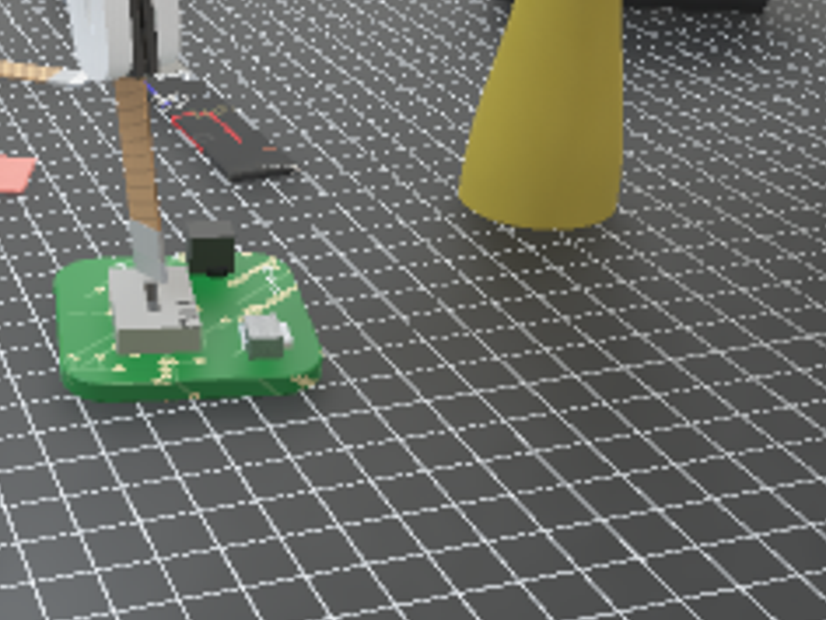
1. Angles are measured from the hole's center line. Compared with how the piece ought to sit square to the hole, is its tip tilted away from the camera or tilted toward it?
Toward it
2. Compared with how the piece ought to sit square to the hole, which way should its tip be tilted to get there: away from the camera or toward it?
Away from the camera
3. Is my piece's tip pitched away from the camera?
No.
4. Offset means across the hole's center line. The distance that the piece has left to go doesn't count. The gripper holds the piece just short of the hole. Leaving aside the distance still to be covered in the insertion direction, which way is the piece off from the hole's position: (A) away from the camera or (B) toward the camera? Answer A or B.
A
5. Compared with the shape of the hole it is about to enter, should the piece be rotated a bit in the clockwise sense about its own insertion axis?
Yes
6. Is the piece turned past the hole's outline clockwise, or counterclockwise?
counterclockwise
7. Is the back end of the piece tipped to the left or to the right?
left
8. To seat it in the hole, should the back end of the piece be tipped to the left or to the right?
right
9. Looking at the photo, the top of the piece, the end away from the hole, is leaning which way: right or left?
left
